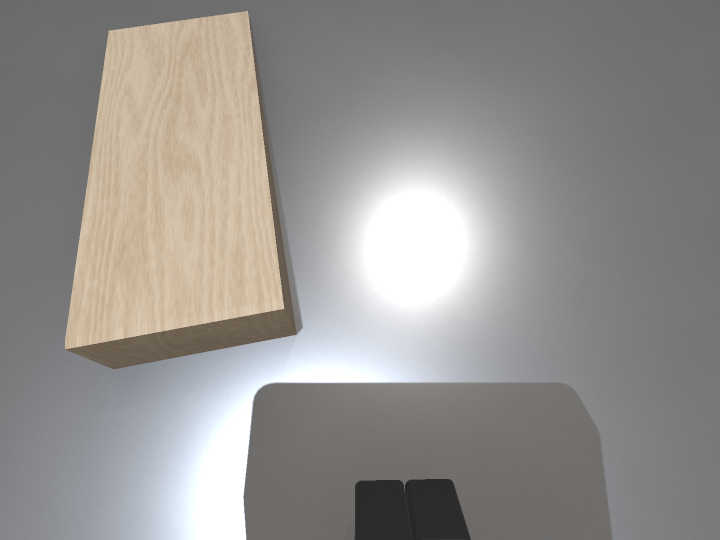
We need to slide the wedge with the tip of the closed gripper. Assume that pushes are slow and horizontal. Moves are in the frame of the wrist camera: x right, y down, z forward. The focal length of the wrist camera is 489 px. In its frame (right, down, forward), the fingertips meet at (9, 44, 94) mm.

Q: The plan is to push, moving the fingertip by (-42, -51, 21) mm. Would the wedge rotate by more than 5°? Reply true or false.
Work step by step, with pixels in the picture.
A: The push goes from (404, 498) to (217, 239).
In the picture, it goes mostly up.
The center of mass is at (186, 193). Projected to the push's height, it's at (177, 179).
The push's line passes through the center of mass.
Pushing up, through the center of mass, slides it with almost no turn.
Answer: false
